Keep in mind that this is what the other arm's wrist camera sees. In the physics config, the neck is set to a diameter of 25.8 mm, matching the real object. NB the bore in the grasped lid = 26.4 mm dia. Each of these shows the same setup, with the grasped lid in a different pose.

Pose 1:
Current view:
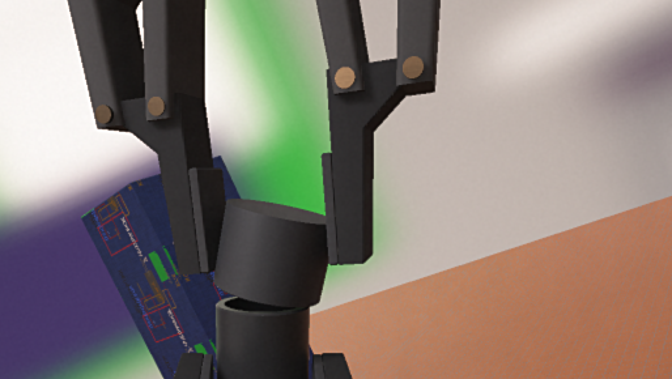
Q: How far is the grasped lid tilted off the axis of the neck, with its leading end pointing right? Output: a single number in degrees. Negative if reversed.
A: -11
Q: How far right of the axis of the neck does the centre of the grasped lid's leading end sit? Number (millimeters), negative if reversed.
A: +1.1
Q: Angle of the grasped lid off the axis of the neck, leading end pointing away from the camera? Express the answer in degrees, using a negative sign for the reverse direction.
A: +4
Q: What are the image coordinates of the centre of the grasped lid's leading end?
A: (266, 290)

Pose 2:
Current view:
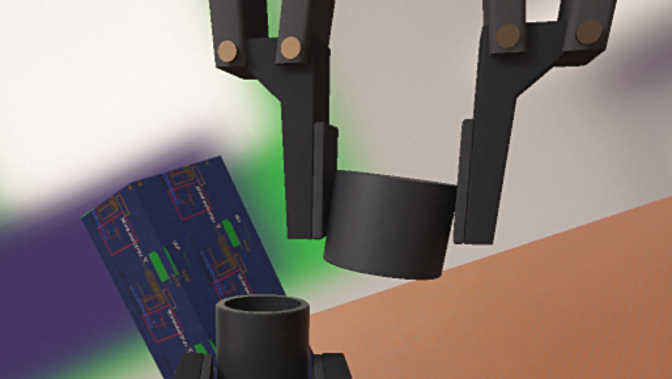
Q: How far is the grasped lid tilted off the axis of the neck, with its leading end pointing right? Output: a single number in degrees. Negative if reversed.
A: -7
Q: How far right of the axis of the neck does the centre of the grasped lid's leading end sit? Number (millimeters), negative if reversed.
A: +30.8
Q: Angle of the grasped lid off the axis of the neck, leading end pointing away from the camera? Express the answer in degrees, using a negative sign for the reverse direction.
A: +1
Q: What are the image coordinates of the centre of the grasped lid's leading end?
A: (381, 266)
